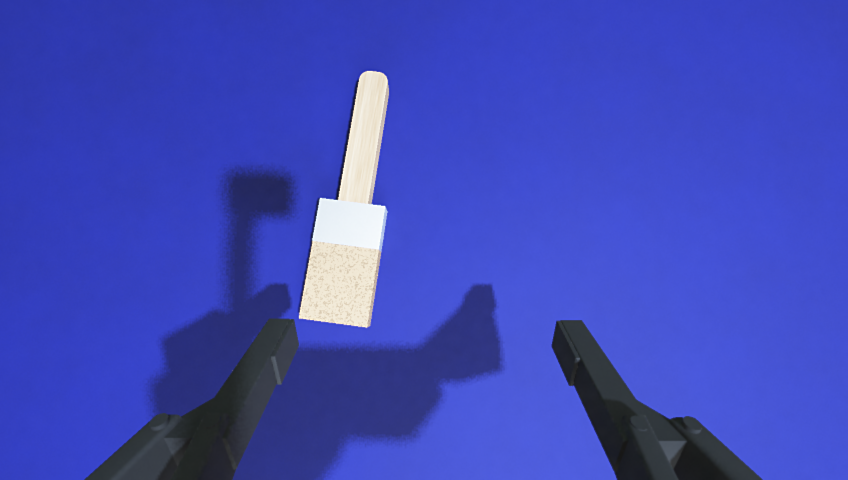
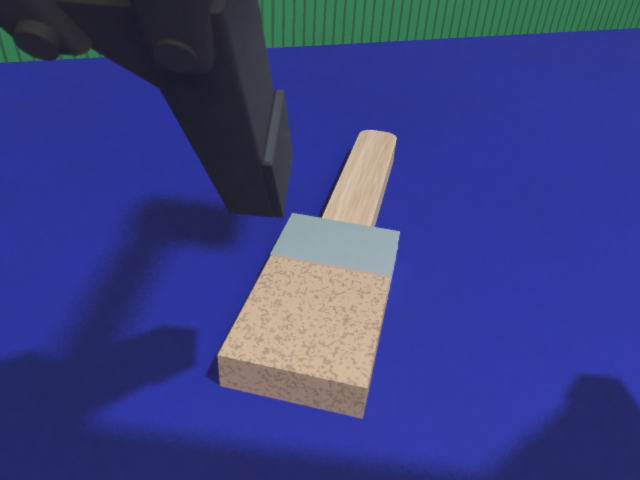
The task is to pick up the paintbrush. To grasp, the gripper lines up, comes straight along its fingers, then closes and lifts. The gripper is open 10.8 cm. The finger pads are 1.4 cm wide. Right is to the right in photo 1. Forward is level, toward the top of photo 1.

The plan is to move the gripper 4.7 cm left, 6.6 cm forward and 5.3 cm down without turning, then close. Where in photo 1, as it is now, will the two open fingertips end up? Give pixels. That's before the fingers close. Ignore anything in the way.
(255, 209) and (436, 209)

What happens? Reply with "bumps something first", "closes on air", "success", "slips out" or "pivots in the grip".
success
